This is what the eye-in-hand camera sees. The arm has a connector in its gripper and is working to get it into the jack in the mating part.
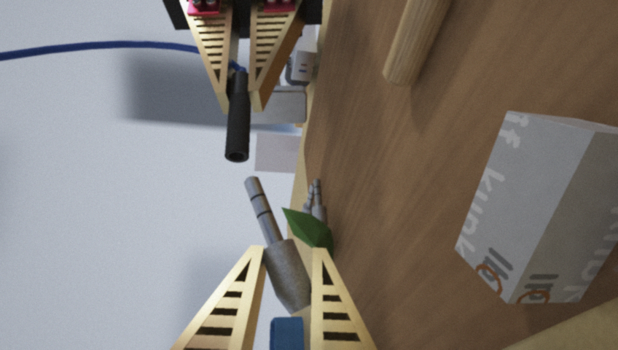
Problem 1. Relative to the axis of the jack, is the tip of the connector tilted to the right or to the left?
Left
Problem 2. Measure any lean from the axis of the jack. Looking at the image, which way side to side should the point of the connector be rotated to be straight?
Right
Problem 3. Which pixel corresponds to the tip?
(250, 178)
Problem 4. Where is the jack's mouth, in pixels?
(236, 156)
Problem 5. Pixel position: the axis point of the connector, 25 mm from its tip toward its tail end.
(272, 234)
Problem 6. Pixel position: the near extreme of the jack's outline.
(237, 152)
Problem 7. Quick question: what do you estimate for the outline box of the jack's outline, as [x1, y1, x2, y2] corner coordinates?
[228, 152, 245, 160]
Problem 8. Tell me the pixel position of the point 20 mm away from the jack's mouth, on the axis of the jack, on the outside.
(234, 200)
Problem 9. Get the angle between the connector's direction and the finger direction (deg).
39
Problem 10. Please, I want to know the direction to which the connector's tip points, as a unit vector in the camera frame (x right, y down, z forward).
[-0.41, -0.81, 0.42]
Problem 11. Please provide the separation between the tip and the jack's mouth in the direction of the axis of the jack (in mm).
10.8
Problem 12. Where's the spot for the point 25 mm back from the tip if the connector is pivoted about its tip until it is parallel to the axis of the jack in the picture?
(248, 239)
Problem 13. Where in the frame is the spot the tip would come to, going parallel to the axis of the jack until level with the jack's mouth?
(251, 156)
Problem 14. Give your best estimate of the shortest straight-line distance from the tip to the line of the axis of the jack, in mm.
6.0
